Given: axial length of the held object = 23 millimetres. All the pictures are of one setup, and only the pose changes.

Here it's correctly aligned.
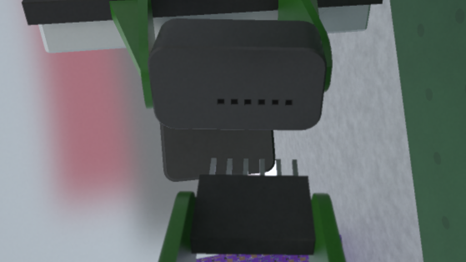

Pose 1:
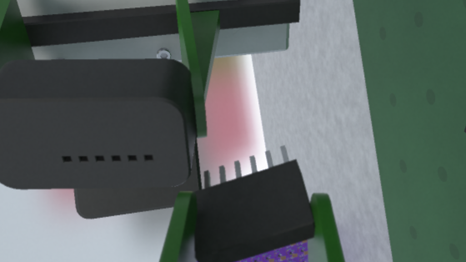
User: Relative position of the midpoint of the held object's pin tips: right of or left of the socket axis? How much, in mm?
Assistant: 29 mm right

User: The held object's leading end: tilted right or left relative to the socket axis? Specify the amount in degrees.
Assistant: 5 degrees left
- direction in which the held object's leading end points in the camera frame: [-0.13, -0.58, 0.80]
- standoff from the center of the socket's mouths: 1 mm

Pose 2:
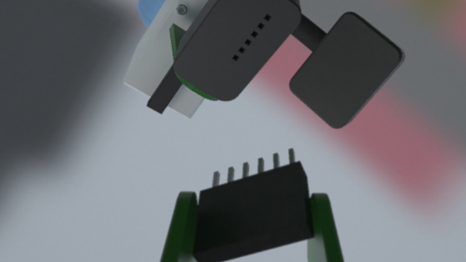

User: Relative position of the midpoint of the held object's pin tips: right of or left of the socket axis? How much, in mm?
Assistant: 1 mm right

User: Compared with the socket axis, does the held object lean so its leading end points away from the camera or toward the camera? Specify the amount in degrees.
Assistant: 2 degrees away

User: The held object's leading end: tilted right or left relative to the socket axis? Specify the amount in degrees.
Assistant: 0 degrees
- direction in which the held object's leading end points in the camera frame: [0.00, -0.54, 0.84]
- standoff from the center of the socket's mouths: 57 mm

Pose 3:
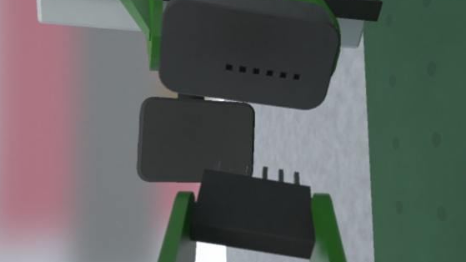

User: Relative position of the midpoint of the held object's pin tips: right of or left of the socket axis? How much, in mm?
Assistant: 2 mm left

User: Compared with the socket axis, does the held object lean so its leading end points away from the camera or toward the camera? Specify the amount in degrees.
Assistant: 1 degree away

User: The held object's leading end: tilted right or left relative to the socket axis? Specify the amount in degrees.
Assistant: 3 degrees right
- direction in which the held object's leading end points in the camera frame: [0.03, -0.45, 0.89]
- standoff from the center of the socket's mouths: 25 mm

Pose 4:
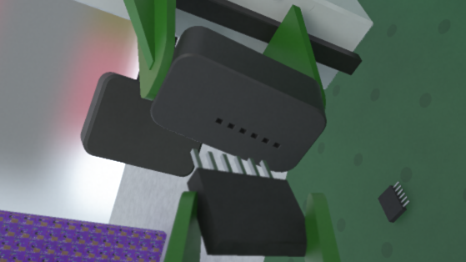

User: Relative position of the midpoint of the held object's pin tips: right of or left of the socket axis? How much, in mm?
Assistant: 4 mm left

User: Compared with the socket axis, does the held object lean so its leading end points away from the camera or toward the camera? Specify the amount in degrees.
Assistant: 7 degrees toward

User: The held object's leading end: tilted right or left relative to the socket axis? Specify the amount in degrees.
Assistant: 20 degrees left
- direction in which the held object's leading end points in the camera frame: [-0.33, -0.65, 0.69]
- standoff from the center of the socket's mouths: 24 mm
